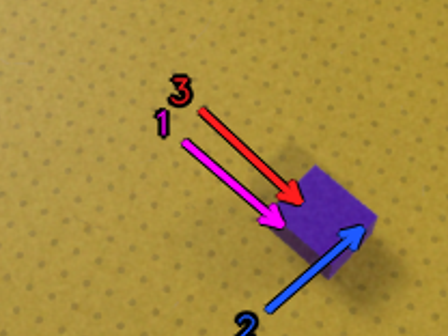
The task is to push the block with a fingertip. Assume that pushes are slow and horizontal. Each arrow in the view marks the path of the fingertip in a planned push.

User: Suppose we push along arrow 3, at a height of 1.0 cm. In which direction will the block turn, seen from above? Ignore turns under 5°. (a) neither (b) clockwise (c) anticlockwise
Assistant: a
